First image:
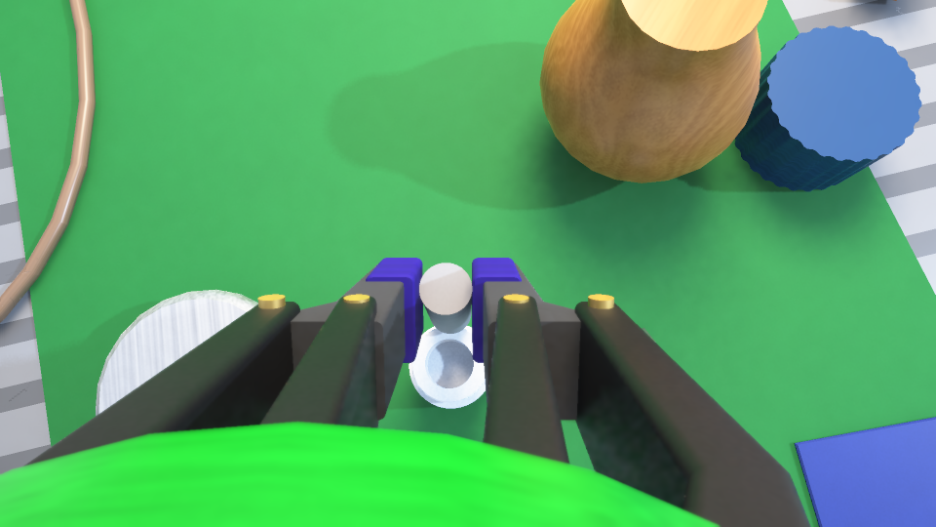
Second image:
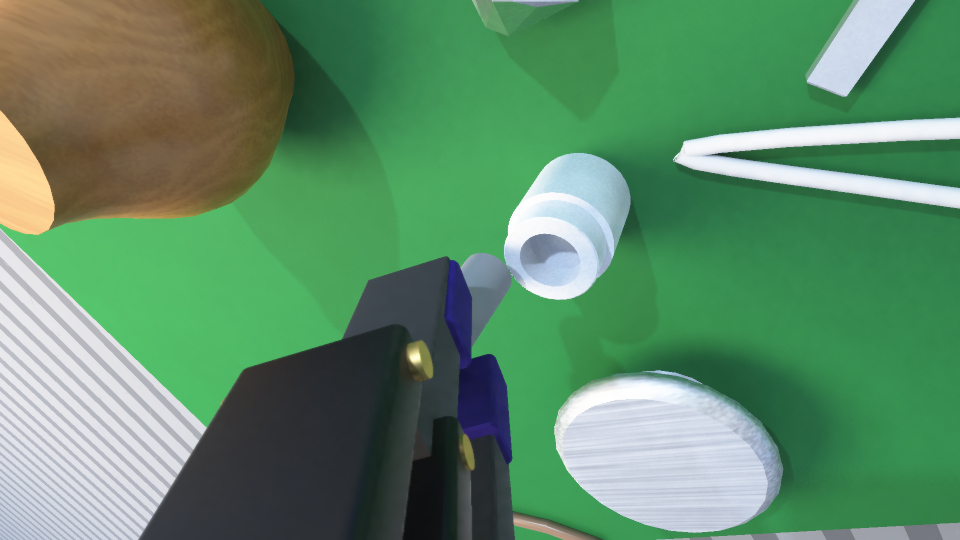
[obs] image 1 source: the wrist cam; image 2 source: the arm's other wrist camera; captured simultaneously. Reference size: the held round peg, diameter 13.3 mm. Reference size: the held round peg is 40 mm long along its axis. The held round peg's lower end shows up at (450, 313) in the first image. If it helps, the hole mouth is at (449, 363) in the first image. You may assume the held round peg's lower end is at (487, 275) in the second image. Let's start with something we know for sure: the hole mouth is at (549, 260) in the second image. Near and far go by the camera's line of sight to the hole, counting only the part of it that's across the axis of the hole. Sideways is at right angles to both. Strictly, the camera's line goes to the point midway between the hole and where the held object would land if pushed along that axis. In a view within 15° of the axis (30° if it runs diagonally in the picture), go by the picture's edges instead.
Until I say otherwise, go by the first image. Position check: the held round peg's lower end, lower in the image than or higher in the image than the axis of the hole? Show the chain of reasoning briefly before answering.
Tip at (450, 313), hole at (449, 363)
Gap along the axis ≈ 5.0 mm
Pushed straight in, it lands at (451, 315)
Its miss has a component of 48.4 px toward the top of the picture
Scale that way ≈ 3.09 px/mm
Offset = 48.4 / 3.09 = 15.7 mm
=> higher
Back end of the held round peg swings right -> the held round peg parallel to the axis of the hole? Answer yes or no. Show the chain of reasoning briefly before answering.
Tip at (450, 313)
30 mm back along its center line: (447, 295)
If it were straight, that would be at (443, 297)
The difference has a component of 3.5 px right
At about 3.74 px/mm, that's 3.5 / 3.74 = 0.9 mm
Its back end leans asin(0.9 / 30) = 2° that way, so its tip points left
=> no
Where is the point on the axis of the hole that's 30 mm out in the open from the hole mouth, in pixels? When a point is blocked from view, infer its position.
(442, 358)
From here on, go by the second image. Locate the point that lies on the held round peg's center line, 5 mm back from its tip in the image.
(479, 285)
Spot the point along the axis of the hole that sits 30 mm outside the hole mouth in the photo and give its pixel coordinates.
(511, 337)
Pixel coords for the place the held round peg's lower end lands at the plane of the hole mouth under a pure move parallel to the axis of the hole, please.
(493, 264)
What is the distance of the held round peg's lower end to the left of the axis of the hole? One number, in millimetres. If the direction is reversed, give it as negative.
11.9
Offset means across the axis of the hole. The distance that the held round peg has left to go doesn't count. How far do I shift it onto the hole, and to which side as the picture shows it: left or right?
11.9 mm to the right
